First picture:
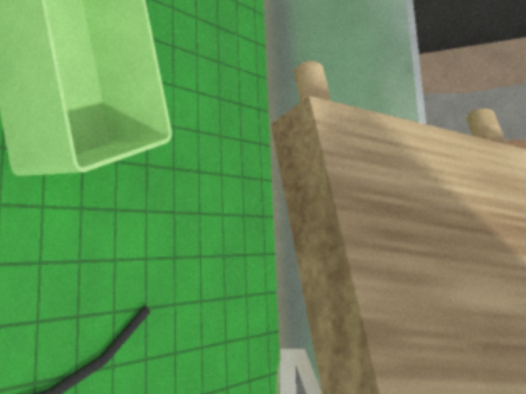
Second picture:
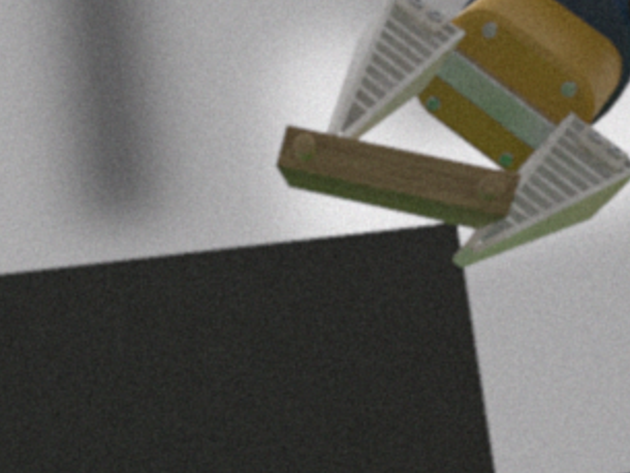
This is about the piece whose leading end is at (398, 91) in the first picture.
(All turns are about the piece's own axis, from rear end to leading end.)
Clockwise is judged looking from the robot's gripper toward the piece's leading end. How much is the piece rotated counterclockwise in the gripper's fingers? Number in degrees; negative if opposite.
-25
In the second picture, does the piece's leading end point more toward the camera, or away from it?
Toward
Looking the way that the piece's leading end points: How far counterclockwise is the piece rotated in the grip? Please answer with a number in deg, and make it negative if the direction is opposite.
-25
